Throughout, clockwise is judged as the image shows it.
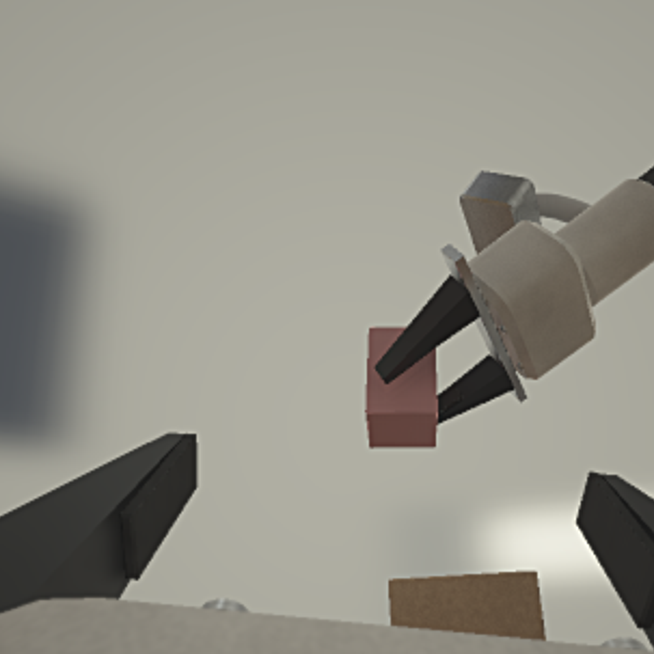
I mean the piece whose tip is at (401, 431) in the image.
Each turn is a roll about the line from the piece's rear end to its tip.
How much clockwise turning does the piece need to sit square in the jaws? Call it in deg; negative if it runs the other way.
-23
